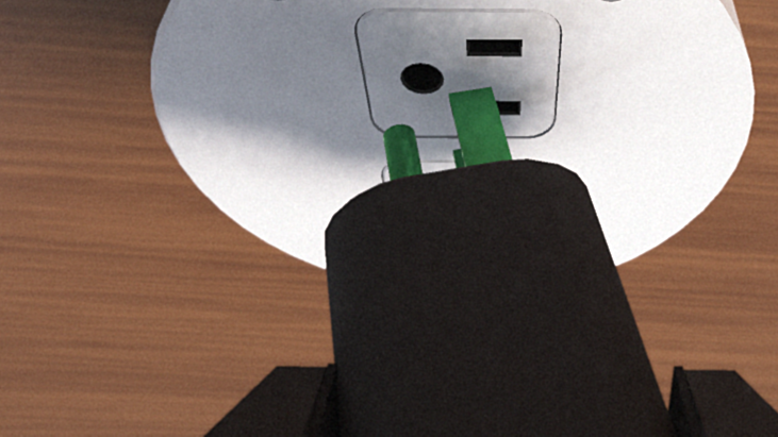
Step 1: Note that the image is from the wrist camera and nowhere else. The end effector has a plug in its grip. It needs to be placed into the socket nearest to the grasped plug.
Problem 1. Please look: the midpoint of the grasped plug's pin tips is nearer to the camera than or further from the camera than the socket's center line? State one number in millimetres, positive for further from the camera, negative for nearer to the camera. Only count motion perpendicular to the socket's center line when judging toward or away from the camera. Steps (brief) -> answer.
Tip at (437, 126), socket at (460, 79)
Gap along the axis ≈ 6.3 mm
Pushed straight in, it lands at (440, 96)
Its miss has a component of 18.9 px further from the camera
Scale that way ≈ 4.59 px/mm
Offset = 18.9 / 4.59 = 4.1 mm
So: +4.1
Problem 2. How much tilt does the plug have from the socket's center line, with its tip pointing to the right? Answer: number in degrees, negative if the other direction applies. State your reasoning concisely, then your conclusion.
Tip at (437, 126)
30 mm back along its center line: (475, 299)
If it were straight, that would be at (422, 302)
The difference has a component of 52.4 px to the right
At about 7.93 px/mm, that's 52.4 / 7.93 = 6.6 mm
Its rear end leans asin(6.6 / 30) = 13° that way, so its tip points to the left
So: -13
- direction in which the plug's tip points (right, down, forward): [-0.21, -0.75, 0.63]
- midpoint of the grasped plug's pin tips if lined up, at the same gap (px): (459, 109)
